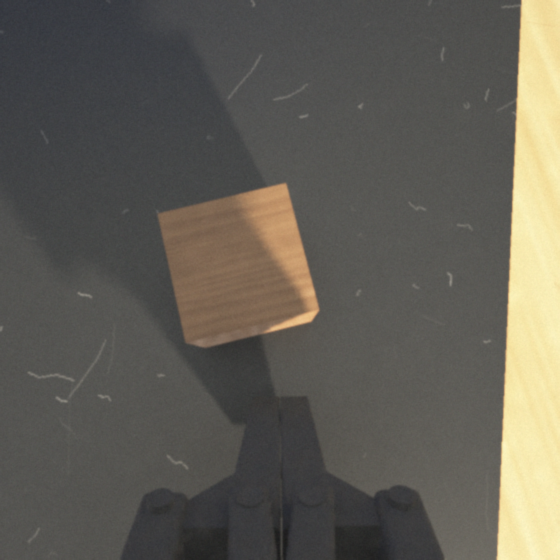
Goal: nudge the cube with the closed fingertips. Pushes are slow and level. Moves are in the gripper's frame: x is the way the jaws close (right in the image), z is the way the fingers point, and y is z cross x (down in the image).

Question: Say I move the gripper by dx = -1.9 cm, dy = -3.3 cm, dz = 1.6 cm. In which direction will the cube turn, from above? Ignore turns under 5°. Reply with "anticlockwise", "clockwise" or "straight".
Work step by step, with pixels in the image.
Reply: The push goes from (280, 436) to (204, 290).
In the image, it goes mostly up.
The center of mass is at (241, 272).
The push's line passes left of the center of mass.
Pushing up, left of the center of mass, turns it clockwise.
Answer: clockwise

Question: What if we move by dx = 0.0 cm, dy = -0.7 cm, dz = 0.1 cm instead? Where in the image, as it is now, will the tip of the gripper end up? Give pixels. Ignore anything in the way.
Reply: (280, 410)
